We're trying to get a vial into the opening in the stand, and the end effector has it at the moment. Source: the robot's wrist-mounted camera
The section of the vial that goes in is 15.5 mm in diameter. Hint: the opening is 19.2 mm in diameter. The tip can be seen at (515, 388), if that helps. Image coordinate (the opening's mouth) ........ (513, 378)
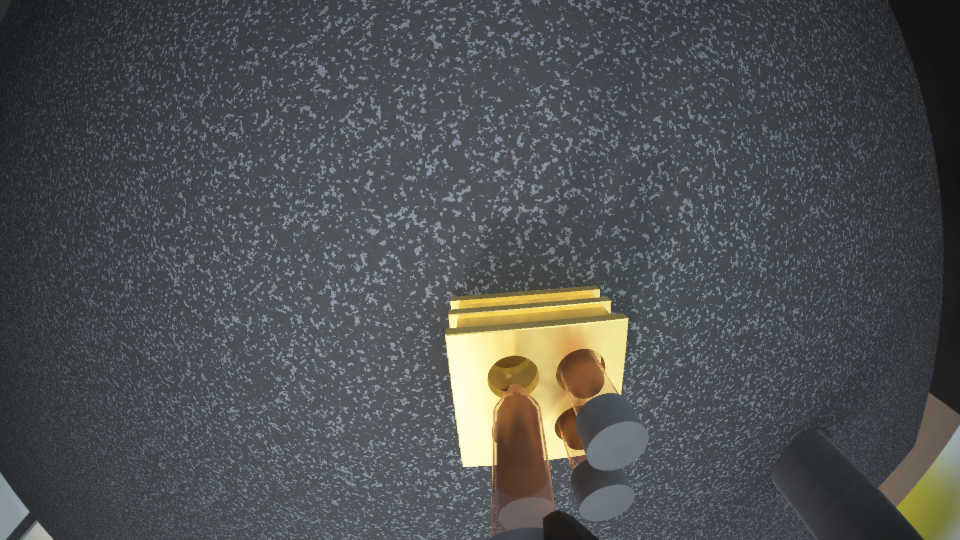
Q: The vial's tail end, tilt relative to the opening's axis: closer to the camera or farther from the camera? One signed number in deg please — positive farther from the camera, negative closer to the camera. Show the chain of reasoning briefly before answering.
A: If it were straight, the vial would be seen about 34° from end-on
It's seen about 37° from end-on
Its tail end leans 37 - 34 = 3° farther from the camera, so its tip points closer to the camera
Final answer: 3
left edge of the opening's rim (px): (487, 383)
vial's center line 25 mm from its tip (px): (518, 436)
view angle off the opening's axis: 32°
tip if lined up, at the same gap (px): (515, 388)
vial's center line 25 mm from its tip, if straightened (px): (523, 433)
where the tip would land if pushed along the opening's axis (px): (513, 378)
